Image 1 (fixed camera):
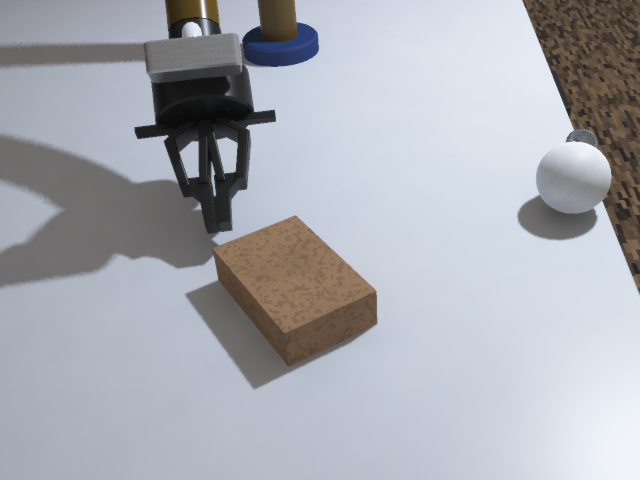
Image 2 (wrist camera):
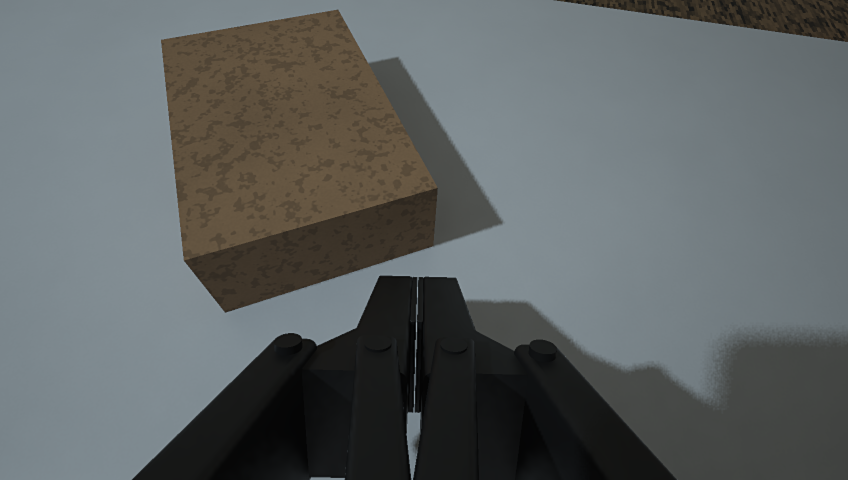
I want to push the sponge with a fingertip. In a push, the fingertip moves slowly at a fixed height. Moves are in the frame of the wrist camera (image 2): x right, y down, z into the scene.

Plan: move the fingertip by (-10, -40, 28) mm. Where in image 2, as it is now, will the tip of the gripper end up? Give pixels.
(386, 176)

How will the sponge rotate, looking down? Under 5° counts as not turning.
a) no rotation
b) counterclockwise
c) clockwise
b
